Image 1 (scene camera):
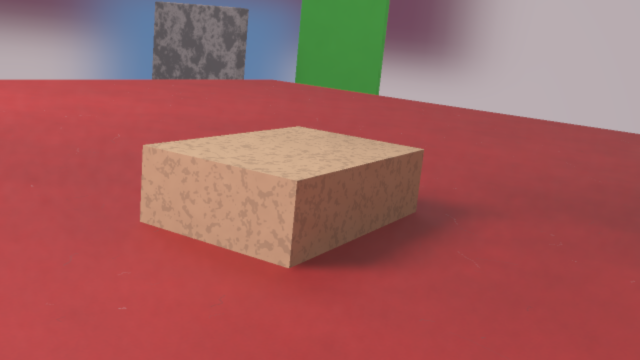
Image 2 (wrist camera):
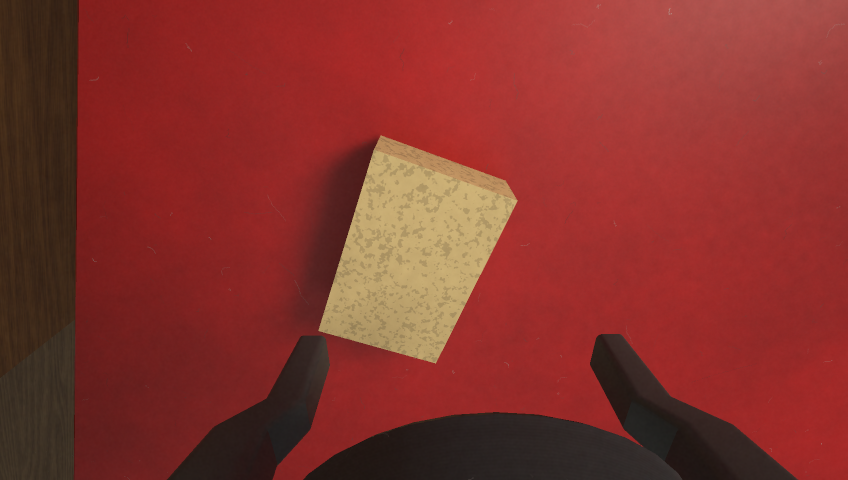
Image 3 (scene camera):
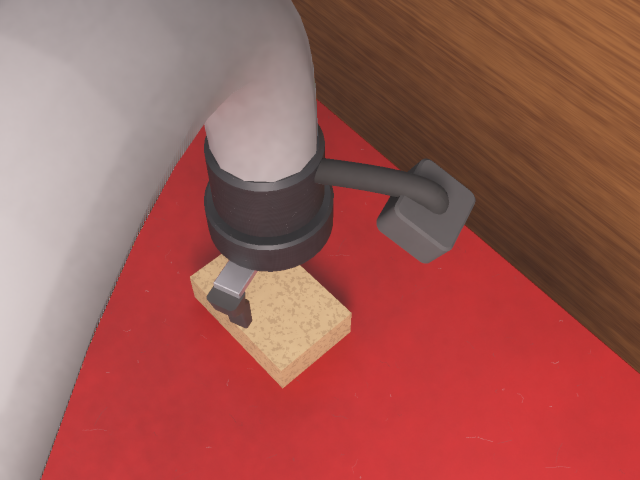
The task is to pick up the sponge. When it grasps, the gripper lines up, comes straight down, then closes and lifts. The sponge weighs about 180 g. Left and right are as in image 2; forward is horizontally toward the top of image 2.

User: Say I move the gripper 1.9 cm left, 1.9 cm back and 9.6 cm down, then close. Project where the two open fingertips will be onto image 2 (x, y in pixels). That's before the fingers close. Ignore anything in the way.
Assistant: (336, 254) and (484, 253)

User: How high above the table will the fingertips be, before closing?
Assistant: 1.3 cm

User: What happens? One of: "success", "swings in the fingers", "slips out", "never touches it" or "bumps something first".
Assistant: success

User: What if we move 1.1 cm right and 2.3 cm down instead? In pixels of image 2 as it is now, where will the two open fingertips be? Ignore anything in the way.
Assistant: (372, 307) and (598, 306)

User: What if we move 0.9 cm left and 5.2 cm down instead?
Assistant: (334, 266) and (524, 265)

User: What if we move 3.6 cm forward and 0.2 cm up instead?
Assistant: (310, 253) and (623, 251)

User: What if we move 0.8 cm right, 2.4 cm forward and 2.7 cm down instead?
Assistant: (360, 242) and (598, 240)
